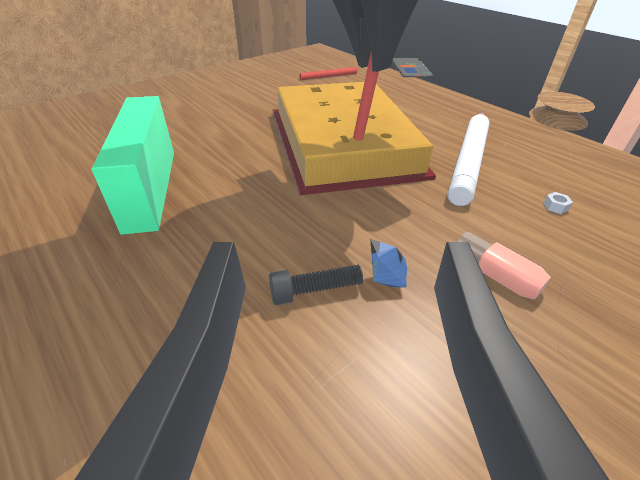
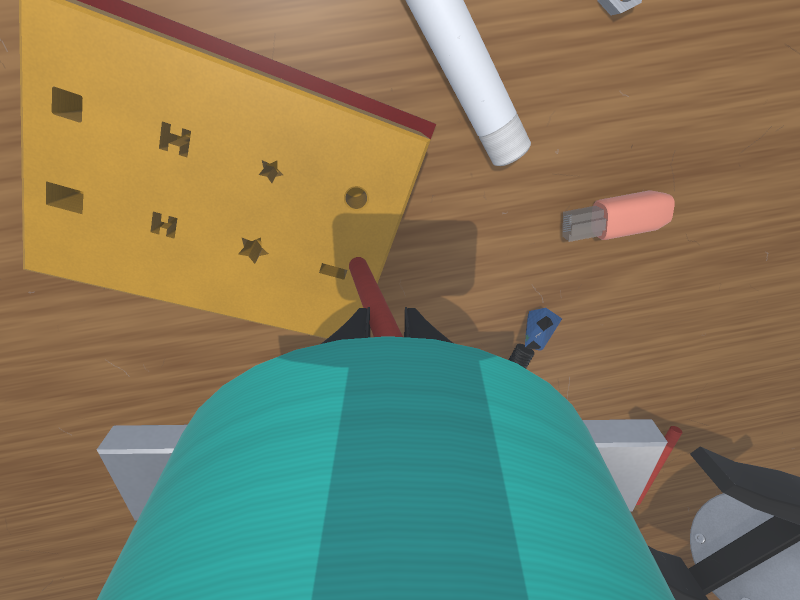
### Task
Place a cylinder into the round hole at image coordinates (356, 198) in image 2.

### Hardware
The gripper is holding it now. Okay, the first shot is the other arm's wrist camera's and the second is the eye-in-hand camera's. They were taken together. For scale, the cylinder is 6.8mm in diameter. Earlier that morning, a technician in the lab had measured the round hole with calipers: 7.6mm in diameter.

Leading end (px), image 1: (358, 138)
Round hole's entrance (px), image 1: (386, 135)
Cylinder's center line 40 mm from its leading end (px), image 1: (371, 75)
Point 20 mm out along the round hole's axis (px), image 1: (390, 106)
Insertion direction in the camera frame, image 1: [-0.03, 0.74, 0.67]
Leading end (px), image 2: (357, 265)
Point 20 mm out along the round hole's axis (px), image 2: (358, 215)
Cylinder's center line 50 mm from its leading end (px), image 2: (384, 327)
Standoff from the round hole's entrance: 3.9 mm
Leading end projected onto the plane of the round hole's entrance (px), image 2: (357, 261)
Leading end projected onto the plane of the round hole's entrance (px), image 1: (357, 143)

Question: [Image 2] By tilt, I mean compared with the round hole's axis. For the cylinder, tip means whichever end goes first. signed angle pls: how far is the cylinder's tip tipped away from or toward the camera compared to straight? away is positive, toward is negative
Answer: +3°

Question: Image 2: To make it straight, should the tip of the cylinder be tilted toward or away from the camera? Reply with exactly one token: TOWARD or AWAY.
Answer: TOWARD

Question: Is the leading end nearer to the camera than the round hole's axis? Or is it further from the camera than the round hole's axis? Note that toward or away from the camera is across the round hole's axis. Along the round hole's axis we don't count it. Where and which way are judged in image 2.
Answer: Further

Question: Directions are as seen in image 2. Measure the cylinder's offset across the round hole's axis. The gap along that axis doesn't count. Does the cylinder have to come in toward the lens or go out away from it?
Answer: in

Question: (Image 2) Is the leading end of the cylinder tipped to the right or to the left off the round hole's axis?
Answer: Left

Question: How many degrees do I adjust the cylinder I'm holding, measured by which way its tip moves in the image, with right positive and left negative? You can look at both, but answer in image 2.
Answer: 6°

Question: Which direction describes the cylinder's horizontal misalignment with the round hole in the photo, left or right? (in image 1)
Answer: Left
